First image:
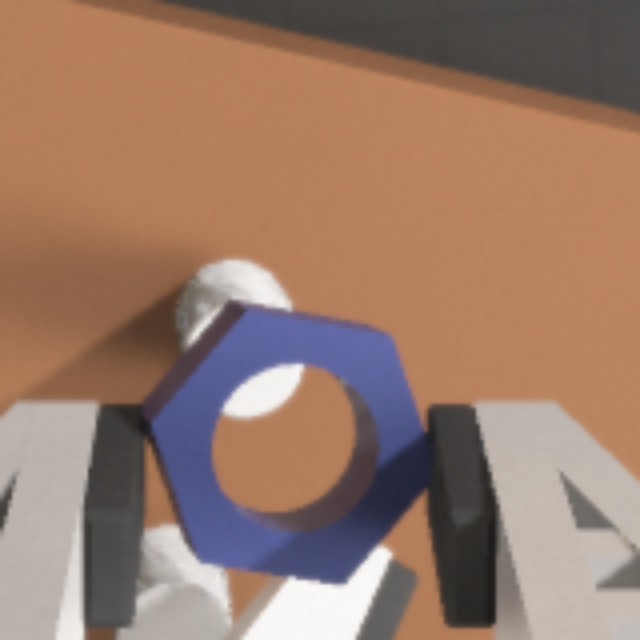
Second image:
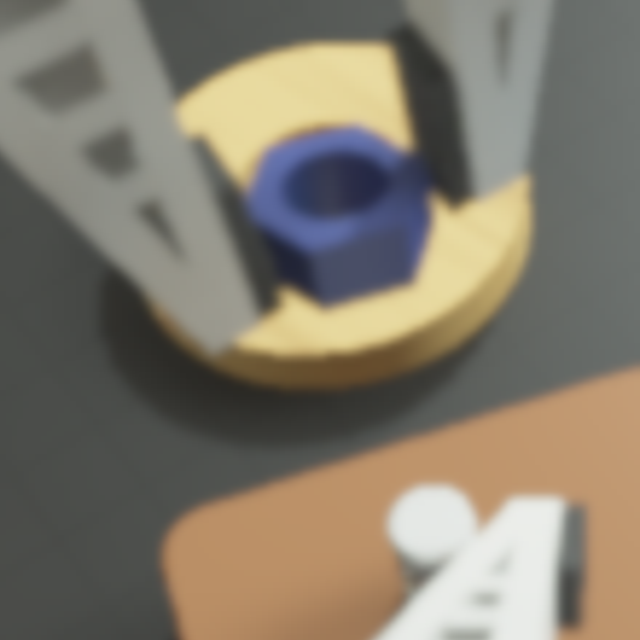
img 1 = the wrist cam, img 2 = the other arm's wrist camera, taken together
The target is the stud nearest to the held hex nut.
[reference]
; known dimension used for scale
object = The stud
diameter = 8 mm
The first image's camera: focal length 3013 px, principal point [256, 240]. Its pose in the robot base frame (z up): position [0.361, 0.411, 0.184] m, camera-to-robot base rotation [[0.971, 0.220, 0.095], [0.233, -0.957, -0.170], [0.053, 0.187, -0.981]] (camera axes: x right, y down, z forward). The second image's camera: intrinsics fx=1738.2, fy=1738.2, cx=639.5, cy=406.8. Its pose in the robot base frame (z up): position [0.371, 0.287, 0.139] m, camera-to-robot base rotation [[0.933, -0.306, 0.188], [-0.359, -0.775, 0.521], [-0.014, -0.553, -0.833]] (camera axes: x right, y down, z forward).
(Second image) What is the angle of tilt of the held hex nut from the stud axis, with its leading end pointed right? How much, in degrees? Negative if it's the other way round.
-3
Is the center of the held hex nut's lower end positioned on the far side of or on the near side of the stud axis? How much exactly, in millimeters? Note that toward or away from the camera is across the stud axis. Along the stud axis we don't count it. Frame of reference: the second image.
far side, 4.3 mm
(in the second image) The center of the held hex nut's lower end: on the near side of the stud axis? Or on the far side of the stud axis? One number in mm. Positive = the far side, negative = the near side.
4.3
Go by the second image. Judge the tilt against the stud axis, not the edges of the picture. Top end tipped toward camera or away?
away
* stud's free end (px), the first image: [242, 360]
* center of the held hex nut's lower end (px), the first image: [275, 431]
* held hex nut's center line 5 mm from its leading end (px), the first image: [290, 444]
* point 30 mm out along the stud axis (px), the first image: [269, 485]
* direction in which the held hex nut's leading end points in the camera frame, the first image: [-0.14, -0.06, 0.99]
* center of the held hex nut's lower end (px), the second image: [347, 251]
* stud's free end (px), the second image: [430, 521]
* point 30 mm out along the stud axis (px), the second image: [387, 334]
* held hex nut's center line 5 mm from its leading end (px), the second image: [338, 202]
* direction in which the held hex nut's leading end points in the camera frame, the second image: [0.01, 0.68, 0.74]
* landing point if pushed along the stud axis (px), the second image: [405, 488]
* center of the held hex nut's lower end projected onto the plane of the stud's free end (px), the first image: [241, 290]
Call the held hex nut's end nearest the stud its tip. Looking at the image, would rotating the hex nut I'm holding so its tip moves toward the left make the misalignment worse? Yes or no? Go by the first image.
Yes
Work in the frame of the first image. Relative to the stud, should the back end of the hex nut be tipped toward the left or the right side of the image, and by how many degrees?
Toward the left side, 5 degrees
